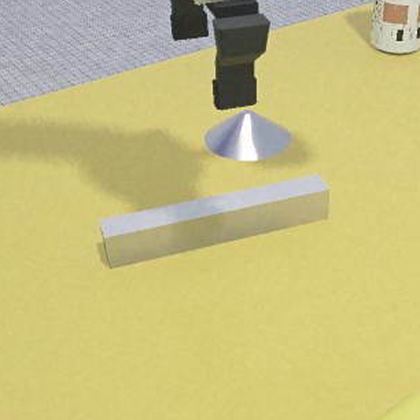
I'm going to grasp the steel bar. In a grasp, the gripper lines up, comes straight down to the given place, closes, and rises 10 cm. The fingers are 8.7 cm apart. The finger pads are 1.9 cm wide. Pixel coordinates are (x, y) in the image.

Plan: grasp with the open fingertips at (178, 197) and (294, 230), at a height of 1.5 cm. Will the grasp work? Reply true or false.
true
